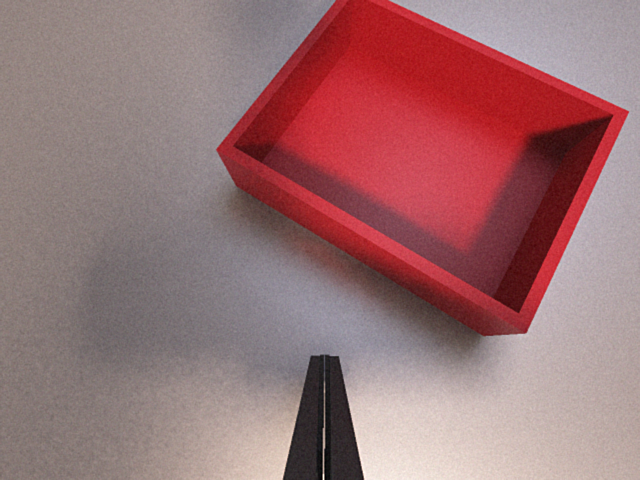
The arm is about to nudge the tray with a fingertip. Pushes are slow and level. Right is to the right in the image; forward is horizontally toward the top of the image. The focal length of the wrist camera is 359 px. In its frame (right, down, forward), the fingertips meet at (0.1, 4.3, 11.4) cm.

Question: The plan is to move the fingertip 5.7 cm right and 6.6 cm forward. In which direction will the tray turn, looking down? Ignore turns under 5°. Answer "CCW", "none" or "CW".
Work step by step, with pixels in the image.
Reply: The push goes from (324, 374) to (479, 183).
In the image, it goes mostly up.
The center of mass is at (411, 158).
The push's line passes right of the center of mass.
Pushing up, right of the center of mass, turns it counterclockwise.
Answer: CCW
